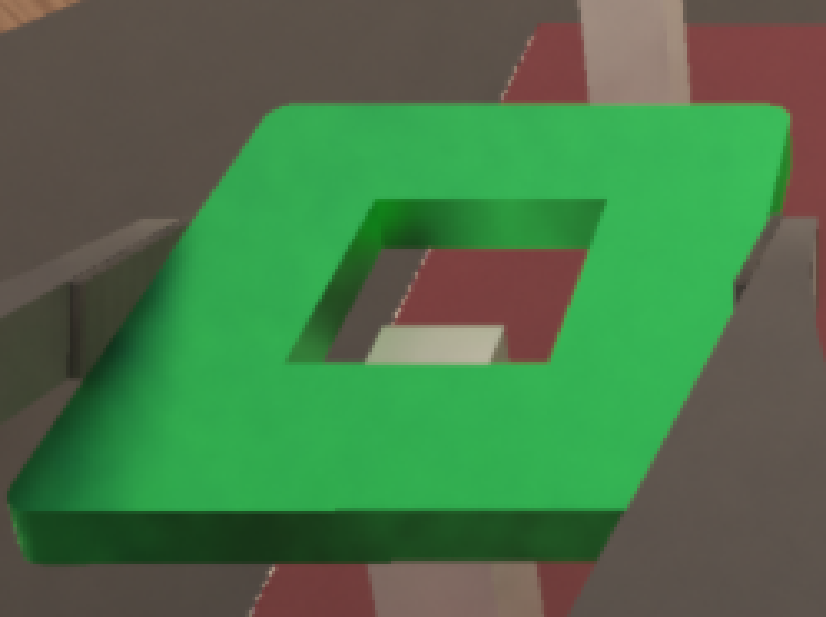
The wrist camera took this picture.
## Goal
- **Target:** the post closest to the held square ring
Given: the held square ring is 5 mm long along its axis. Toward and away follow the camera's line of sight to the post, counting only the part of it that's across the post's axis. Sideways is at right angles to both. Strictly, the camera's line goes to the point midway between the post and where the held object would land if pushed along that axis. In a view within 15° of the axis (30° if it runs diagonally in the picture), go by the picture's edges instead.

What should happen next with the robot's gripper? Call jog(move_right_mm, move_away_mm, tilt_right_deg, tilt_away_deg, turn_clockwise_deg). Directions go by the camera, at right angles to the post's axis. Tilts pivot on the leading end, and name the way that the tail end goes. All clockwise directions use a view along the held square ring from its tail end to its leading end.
jog(-3.3, -2.6, 0, 0, 0)
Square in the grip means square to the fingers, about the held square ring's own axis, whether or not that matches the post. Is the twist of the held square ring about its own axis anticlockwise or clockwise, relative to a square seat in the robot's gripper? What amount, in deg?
0°
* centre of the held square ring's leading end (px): (463, 326)
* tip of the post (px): (424, 369)
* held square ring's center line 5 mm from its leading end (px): (456, 276)
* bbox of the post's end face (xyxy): [339, 326, 503, 415]
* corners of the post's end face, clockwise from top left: (383, 326), (503, 326), (468, 414), (339, 415)
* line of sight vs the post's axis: 50°
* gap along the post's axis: 0.9 mm
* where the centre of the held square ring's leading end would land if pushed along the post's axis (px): (465, 335)
